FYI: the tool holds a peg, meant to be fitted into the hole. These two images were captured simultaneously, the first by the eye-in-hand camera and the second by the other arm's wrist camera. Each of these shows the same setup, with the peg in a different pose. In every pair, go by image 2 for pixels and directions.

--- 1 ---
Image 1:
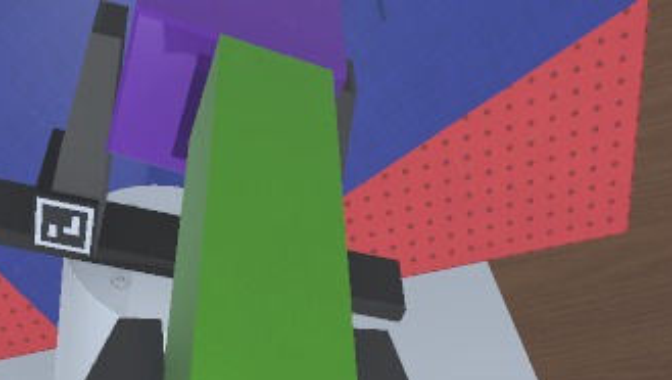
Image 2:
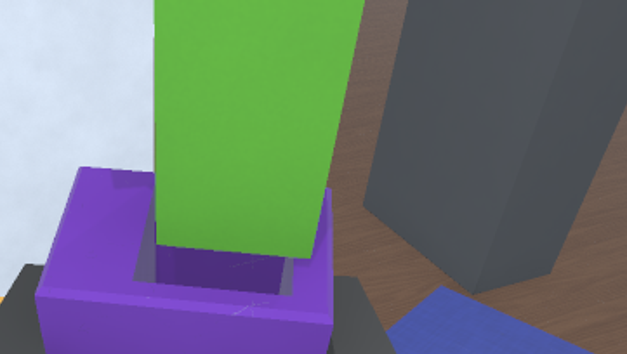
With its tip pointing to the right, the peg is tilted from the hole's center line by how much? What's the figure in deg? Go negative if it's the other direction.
0

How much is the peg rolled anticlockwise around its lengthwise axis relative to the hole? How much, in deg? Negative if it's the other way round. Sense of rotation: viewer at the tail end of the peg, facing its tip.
0

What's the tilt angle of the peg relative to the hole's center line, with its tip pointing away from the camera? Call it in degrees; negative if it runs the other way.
0

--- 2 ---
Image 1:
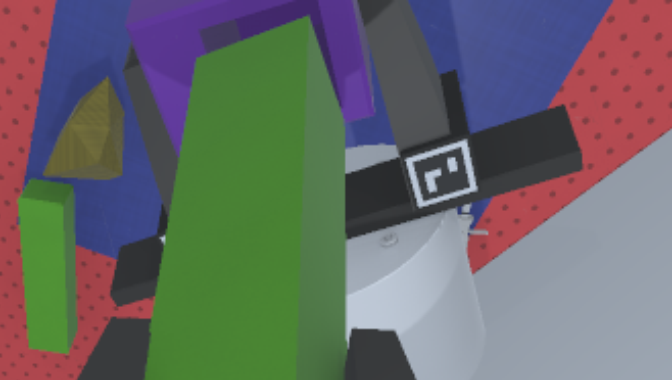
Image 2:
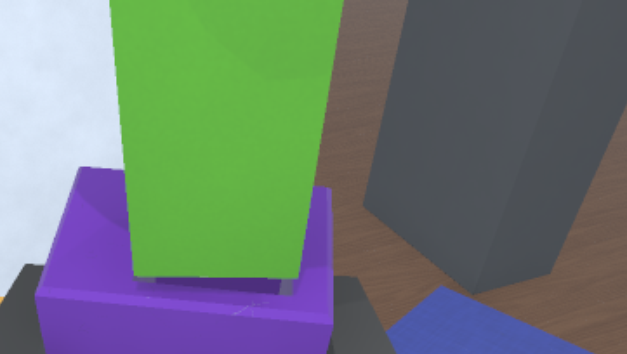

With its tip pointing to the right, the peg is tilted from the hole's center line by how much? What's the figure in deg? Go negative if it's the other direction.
2

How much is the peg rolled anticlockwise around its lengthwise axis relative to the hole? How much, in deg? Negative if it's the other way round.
5

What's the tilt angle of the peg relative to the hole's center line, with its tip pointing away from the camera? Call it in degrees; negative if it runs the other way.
2

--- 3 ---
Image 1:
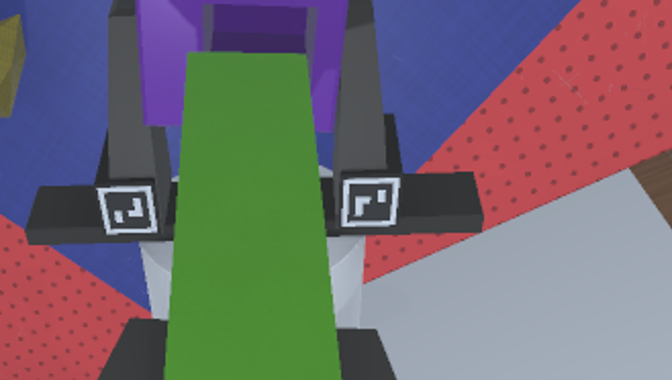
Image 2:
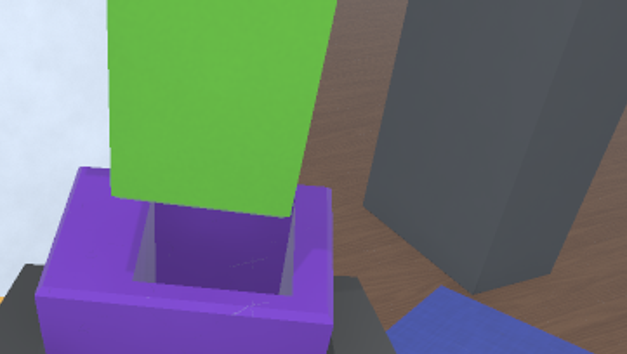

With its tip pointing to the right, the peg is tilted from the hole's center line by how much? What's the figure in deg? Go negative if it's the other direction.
-2

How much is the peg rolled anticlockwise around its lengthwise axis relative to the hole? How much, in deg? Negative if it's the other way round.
0

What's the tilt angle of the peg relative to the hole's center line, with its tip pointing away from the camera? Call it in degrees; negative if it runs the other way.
0

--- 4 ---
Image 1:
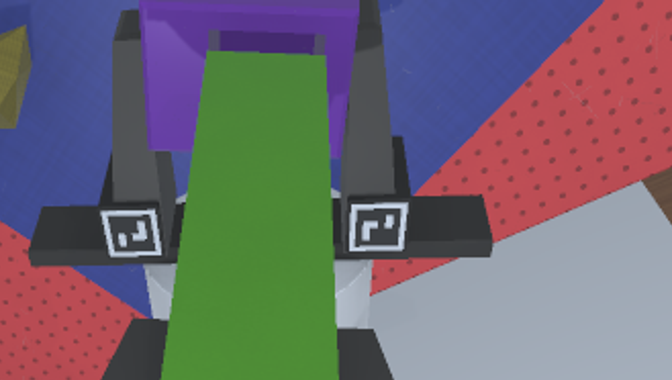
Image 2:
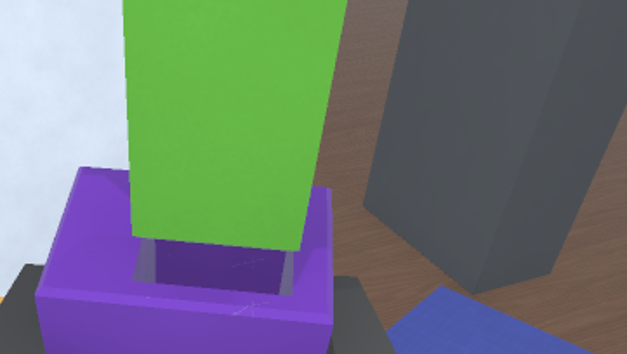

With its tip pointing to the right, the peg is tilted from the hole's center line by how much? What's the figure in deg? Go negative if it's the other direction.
0

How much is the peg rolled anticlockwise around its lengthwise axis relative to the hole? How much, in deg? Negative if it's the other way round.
0

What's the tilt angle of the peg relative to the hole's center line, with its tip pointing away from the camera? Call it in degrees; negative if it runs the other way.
0
